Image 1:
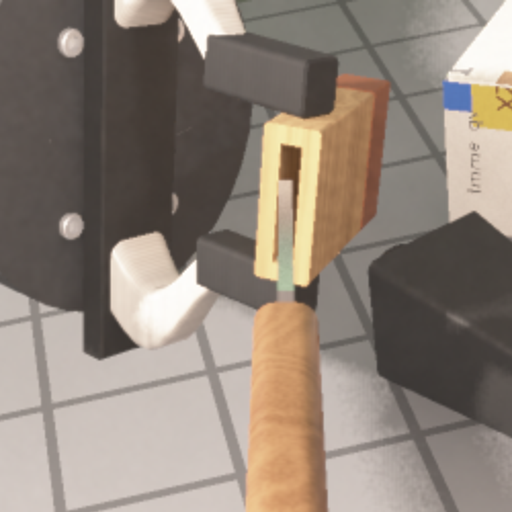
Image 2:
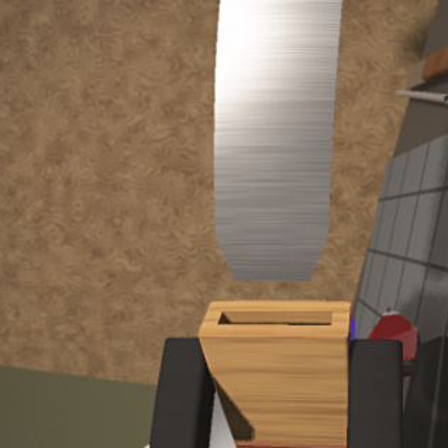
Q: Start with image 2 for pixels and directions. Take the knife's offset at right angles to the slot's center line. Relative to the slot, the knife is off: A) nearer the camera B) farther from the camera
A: B

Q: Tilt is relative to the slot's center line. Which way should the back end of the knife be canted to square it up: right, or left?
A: It should be canted left.

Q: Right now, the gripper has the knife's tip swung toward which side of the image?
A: Left

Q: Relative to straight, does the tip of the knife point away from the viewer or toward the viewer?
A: toward
